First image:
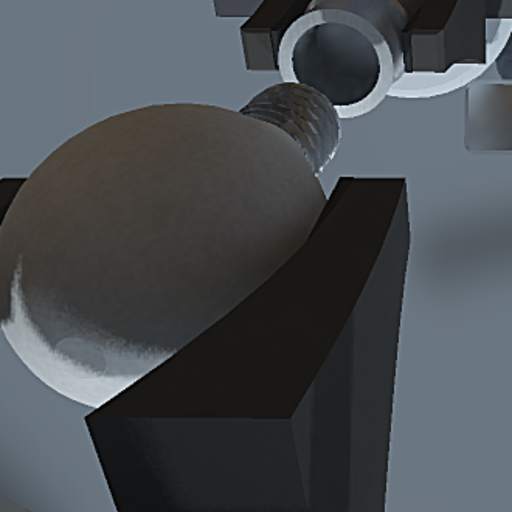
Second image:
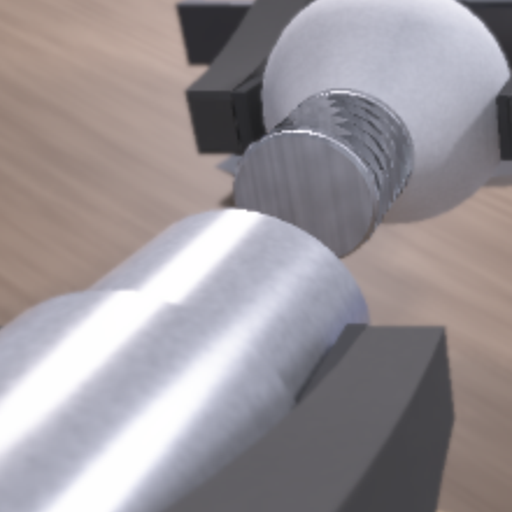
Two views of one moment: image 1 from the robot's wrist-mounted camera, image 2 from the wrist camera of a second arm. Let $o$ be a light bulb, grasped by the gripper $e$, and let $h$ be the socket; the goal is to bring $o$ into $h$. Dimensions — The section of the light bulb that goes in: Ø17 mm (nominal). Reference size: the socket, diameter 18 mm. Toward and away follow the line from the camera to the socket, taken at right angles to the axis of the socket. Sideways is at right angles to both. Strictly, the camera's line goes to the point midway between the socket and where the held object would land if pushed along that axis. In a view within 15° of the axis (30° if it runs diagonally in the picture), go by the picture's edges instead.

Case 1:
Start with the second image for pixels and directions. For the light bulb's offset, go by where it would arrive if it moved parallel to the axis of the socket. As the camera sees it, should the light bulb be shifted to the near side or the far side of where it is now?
the far side
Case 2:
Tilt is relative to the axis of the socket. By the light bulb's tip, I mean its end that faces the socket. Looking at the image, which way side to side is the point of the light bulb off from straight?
Right
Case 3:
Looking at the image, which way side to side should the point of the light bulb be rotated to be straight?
Left
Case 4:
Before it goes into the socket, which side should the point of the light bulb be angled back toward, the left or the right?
It should be angled back toward the left.
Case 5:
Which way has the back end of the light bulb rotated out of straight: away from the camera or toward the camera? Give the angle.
Away from the camera, 2°
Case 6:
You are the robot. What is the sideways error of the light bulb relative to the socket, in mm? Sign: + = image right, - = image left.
-5 mm
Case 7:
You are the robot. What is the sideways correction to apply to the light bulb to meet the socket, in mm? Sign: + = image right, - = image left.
+5 mm
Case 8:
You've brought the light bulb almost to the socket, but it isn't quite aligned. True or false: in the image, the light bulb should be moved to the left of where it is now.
False
